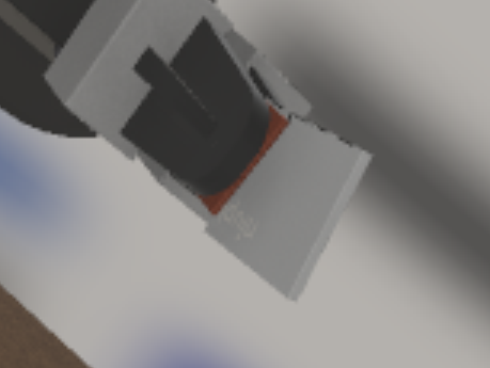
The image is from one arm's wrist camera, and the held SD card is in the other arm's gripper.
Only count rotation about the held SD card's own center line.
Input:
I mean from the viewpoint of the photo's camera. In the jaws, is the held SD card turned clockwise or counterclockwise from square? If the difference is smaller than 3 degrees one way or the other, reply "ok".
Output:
counterclockwise
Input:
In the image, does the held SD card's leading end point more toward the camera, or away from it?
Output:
toward
